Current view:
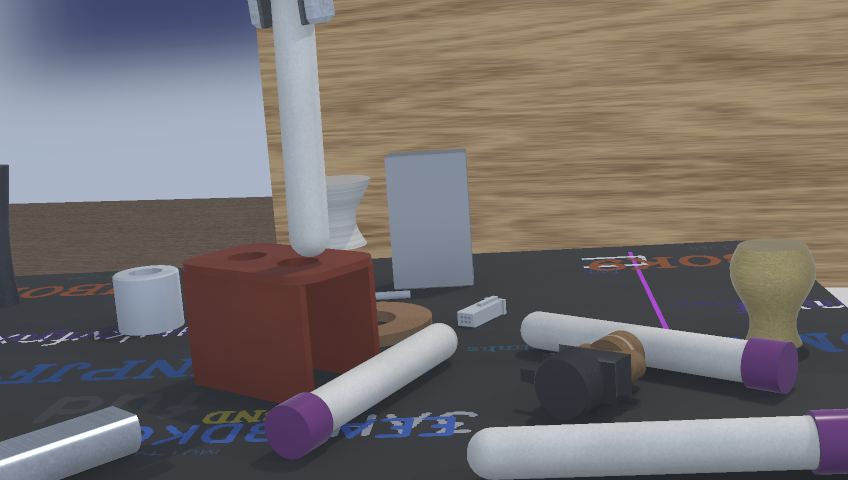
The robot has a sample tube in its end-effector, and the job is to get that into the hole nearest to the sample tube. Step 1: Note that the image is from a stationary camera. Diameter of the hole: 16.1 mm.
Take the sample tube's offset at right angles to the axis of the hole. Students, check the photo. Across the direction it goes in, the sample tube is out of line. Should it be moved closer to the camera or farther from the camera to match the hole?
Farther
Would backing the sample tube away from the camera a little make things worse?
No
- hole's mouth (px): (297, 261)
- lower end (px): (310, 256)
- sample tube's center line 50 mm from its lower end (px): (300, 122)
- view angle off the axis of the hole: 79°
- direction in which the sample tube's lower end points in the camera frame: [0.06, 0.99, 0.16]
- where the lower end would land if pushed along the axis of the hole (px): (311, 262)
